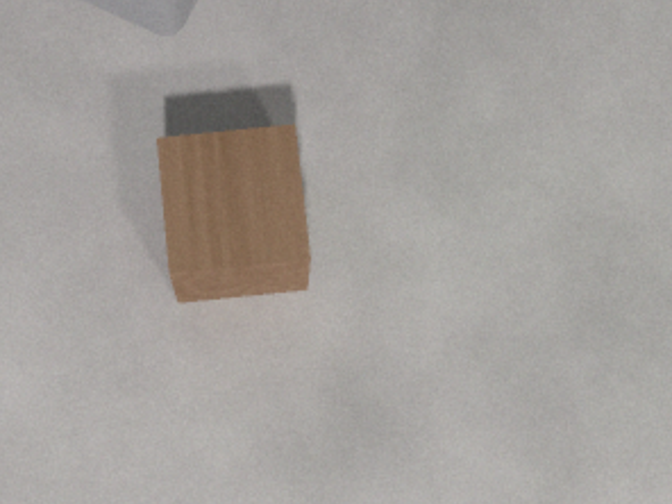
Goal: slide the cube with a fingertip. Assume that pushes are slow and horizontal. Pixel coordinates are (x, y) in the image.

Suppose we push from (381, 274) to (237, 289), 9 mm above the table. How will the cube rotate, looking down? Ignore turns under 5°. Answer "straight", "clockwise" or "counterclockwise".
clockwise
